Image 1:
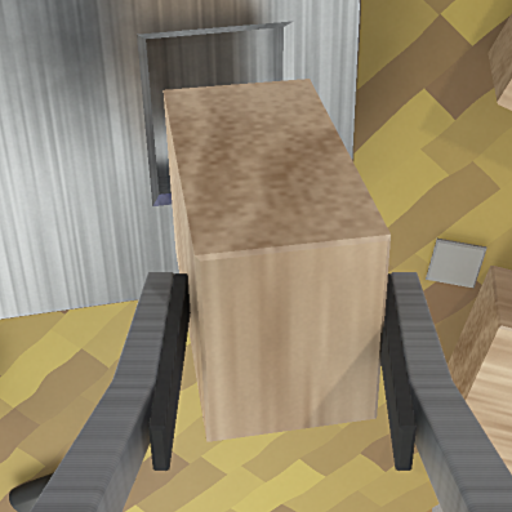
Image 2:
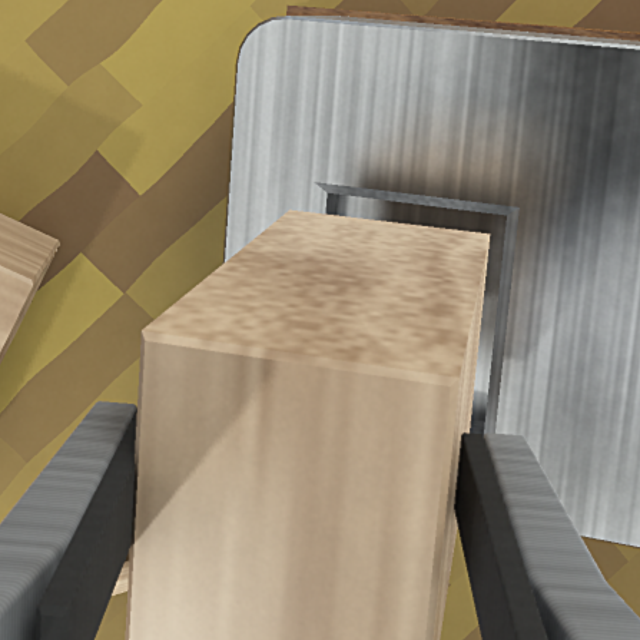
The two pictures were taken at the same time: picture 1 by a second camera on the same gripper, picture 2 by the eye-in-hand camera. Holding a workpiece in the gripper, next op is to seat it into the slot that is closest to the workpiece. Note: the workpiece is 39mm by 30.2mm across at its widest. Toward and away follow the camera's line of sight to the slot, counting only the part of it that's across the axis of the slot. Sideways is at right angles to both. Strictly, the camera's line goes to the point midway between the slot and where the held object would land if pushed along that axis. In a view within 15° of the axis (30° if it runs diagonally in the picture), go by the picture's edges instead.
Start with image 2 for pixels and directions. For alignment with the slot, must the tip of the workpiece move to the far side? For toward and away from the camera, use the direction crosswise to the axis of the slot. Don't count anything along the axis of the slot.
Yes
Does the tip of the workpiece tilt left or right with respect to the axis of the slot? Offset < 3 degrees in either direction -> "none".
none
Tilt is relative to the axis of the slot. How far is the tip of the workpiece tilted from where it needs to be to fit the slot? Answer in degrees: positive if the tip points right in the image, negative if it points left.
-2°
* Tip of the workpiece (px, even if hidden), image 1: (239, 166)
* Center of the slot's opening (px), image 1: (220, 117)
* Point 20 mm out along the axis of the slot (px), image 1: (236, 158)
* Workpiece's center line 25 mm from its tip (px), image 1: (258, 228)
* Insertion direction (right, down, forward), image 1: [-0.23, -0.53, 0.81]
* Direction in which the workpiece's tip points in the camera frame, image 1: [-0.19, -0.54, 0.82]
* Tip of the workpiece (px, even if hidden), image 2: (377, 345)
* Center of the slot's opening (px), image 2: (402, 319)
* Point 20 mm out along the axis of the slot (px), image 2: (380, 357)
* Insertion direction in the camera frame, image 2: [0.24, -0.12, 0.96]
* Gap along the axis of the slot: 20.2 mm
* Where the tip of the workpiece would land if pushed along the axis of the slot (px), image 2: (400, 308)
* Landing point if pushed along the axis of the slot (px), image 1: (222, 124)
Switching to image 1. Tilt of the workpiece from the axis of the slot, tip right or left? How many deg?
Right, 2 degrees
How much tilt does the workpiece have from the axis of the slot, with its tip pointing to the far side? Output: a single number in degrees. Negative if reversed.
1
